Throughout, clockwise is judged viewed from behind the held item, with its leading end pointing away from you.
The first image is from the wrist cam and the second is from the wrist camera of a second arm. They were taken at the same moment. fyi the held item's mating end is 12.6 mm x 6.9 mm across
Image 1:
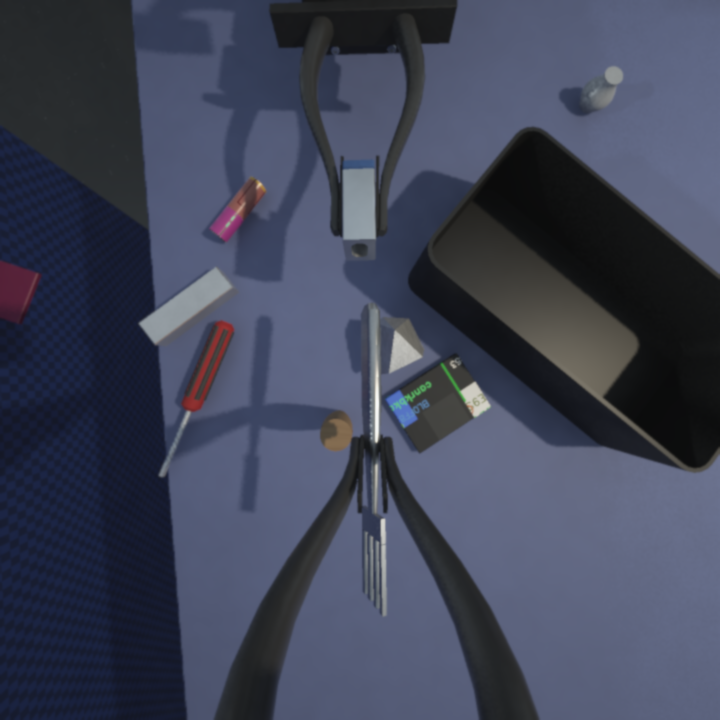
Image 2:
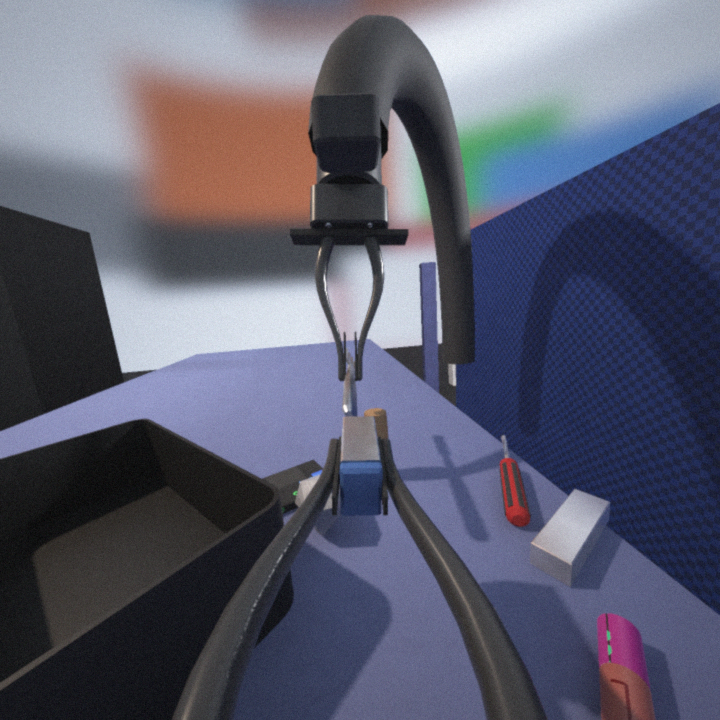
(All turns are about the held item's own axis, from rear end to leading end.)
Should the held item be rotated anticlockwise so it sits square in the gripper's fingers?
Yes
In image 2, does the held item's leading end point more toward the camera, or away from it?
Toward
